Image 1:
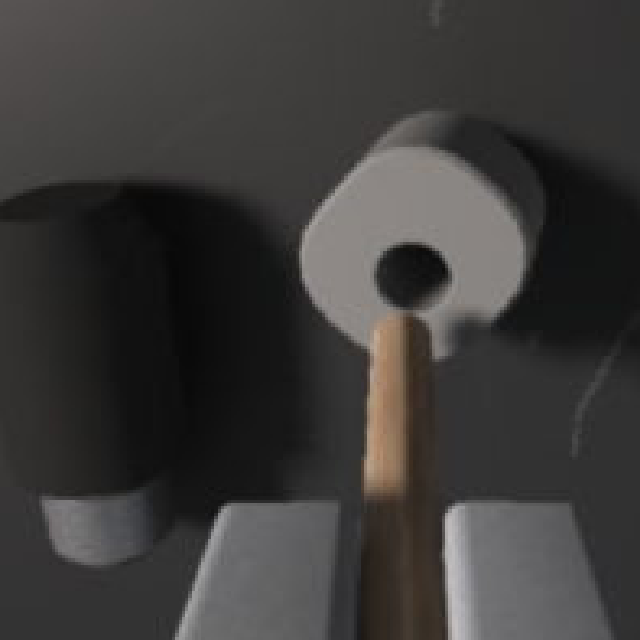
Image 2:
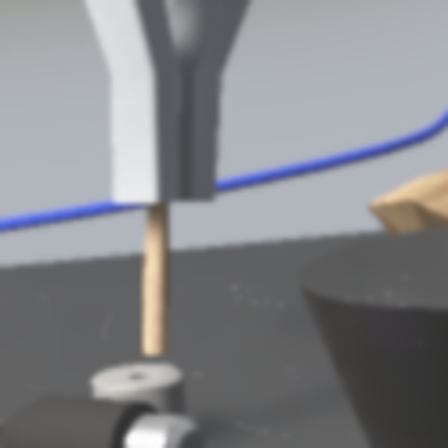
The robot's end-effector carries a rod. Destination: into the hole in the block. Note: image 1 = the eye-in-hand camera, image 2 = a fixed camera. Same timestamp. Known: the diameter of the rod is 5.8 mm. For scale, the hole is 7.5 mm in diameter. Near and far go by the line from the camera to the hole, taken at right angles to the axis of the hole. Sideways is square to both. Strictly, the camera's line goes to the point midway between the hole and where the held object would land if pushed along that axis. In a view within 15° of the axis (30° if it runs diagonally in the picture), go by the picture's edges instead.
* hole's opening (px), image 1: (413, 278)
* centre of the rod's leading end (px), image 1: (402, 340)
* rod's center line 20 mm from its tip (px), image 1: (402, 443)
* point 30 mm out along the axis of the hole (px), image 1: (343, 419)
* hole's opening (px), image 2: (144, 375)
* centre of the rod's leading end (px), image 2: (156, 352)
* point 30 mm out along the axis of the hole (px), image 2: (132, 253)
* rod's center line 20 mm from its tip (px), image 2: (157, 268)
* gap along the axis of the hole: 5.9 mm
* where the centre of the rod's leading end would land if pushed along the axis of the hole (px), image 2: (158, 376)
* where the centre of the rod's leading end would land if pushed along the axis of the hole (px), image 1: (413, 317)
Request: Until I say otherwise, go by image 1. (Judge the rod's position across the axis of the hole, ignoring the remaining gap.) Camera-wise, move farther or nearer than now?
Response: Nearer
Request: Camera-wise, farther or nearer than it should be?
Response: Farther
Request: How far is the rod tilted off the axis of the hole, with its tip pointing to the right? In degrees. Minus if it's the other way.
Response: -10.0
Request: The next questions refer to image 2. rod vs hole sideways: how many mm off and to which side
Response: 3.4 mm, right
